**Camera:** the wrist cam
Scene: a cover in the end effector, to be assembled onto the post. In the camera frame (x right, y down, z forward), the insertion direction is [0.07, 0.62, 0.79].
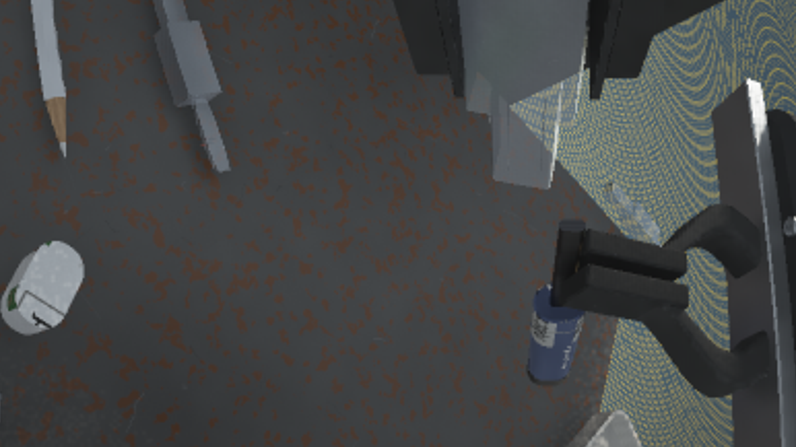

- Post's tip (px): (572, 225)
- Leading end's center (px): (524, 167)
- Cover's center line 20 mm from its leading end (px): (526, 103)
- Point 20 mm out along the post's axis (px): (580, 174)
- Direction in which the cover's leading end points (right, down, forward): [0.07, 0.59, 0.80]
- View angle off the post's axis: 26.6°
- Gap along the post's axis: 21.8 mm
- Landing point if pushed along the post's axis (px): (523, 223)
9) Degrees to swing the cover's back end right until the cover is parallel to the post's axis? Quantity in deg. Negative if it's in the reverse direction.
-0.4
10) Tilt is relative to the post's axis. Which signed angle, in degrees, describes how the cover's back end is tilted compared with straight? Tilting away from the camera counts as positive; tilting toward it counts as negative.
-1.7°
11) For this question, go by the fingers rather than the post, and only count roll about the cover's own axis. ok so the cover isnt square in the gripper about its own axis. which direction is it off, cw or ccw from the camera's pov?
cw
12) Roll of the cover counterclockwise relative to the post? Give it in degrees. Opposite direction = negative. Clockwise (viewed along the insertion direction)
-9.3
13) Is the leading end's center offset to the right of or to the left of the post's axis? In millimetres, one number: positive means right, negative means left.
-9.7
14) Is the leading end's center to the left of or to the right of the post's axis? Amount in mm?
9.7 mm left
